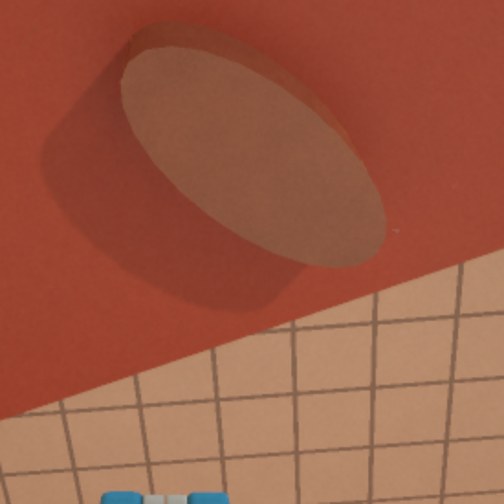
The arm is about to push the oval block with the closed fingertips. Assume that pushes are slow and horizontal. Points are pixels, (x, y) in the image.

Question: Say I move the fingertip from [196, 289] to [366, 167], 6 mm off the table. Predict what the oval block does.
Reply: It slides, and turns counterclockwise by about 40° (seen from above).
